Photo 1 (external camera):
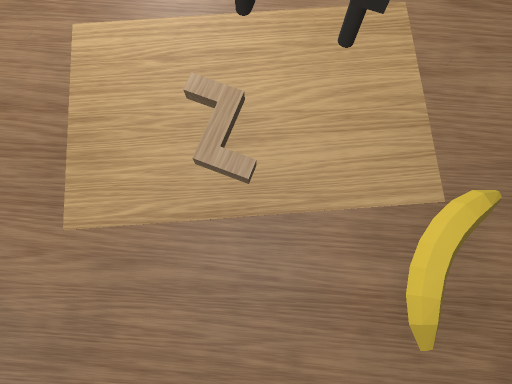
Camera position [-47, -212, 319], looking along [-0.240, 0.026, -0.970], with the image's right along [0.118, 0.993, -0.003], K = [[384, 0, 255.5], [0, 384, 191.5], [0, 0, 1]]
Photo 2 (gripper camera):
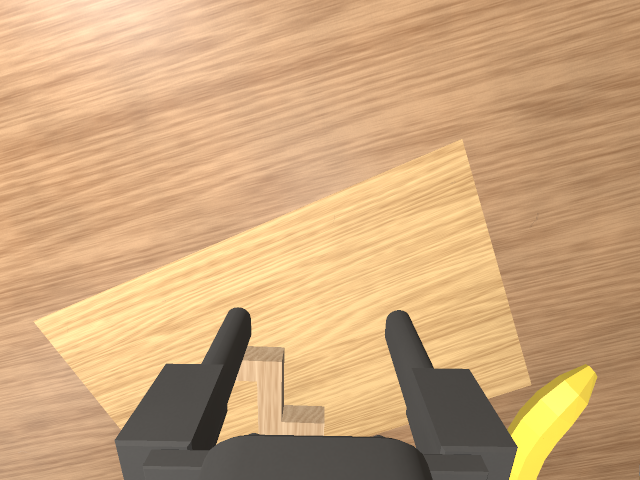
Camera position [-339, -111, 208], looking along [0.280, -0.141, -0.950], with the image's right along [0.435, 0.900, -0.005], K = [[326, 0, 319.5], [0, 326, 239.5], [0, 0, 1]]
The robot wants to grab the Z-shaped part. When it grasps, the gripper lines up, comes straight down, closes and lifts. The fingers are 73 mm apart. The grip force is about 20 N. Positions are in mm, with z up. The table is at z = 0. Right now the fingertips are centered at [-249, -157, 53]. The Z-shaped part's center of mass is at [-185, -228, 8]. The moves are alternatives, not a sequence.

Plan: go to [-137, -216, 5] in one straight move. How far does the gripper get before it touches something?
About 105 mm

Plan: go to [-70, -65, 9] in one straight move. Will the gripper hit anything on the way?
Yes

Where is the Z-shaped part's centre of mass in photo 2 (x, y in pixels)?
[271, 393]

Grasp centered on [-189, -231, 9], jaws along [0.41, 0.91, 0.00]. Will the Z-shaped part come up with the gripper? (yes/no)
yes

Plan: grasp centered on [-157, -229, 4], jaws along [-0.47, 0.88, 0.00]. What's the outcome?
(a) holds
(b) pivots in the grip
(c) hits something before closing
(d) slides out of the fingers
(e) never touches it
a

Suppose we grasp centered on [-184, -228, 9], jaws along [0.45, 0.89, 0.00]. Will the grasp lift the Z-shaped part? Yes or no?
Yes

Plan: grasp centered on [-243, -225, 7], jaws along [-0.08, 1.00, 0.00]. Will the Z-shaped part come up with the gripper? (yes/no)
no

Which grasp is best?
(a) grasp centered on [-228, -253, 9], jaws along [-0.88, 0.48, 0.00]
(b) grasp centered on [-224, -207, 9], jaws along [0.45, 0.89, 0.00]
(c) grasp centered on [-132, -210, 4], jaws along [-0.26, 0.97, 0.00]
(a)

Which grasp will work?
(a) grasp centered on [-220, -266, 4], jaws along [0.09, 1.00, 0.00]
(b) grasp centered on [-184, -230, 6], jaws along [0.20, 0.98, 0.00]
(b)

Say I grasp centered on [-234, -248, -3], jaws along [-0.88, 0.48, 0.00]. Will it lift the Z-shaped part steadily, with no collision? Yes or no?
No
